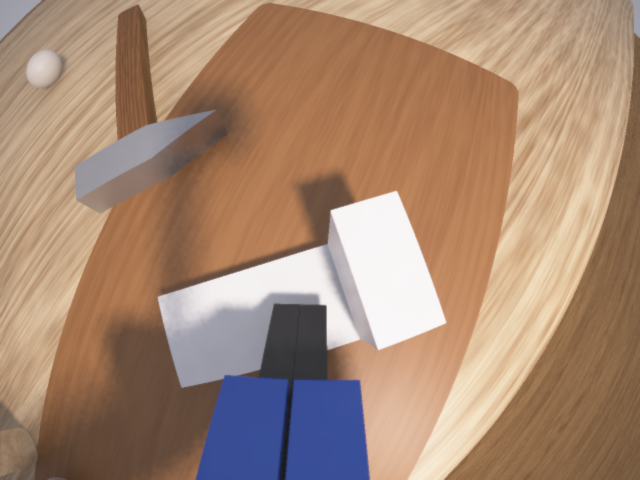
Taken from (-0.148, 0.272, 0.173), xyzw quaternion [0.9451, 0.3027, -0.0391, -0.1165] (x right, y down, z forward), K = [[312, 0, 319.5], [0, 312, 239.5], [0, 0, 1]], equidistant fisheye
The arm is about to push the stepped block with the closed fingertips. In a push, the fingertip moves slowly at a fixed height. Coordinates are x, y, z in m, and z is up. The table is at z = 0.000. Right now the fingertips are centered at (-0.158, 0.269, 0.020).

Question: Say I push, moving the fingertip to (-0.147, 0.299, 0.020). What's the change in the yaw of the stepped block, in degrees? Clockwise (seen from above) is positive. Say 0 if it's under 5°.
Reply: 0

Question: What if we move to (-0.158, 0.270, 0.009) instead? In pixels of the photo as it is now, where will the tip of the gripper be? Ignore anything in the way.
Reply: (303, 308)

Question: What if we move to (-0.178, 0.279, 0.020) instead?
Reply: (279, 269)

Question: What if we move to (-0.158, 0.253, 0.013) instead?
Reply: (283, 334)
